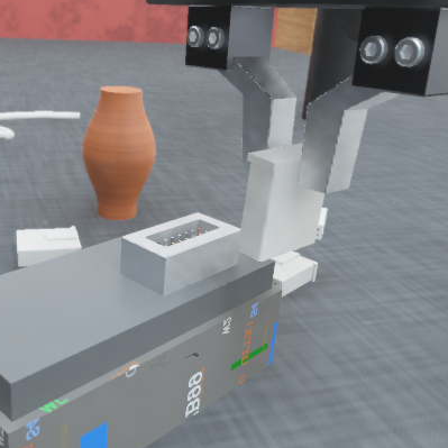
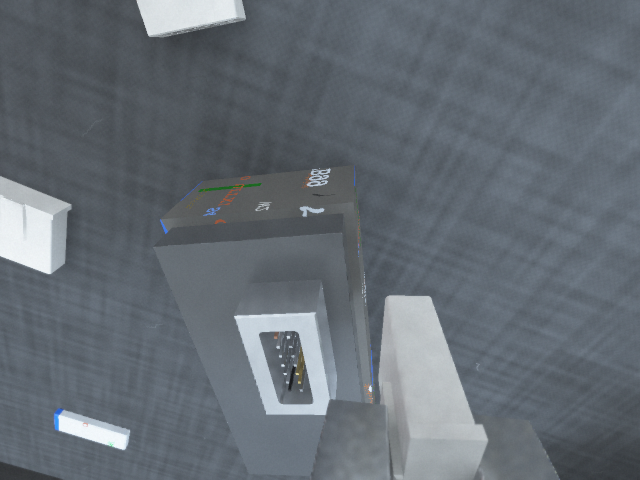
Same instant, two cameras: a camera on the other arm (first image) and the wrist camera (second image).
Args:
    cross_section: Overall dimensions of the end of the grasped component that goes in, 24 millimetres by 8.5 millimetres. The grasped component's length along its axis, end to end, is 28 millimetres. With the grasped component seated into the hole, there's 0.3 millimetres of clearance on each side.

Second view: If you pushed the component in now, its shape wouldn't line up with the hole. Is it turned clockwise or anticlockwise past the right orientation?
It's turned clockwise past it.
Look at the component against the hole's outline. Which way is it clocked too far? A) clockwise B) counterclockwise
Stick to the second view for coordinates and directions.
A
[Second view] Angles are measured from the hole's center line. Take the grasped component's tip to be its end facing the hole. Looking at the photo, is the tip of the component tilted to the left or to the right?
To the left.
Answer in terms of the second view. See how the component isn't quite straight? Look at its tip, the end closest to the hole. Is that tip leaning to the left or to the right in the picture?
Left
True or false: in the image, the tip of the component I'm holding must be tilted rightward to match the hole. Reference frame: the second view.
True
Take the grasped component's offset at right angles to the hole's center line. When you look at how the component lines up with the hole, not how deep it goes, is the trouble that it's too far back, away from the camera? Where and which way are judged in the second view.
No
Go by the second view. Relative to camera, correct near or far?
Far
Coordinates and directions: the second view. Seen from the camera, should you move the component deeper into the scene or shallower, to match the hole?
Deeper
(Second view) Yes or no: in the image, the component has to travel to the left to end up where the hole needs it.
Yes
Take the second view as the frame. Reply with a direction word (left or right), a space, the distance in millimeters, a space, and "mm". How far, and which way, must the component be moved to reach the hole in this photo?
left 24 mm
